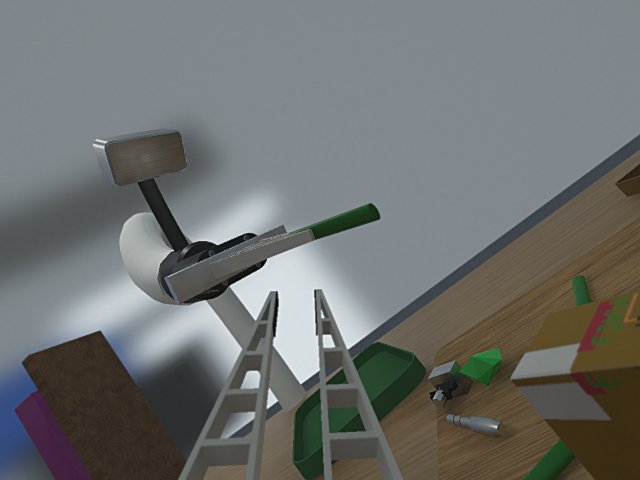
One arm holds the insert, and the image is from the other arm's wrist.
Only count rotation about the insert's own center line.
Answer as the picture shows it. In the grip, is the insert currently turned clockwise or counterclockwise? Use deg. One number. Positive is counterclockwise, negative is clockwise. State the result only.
27
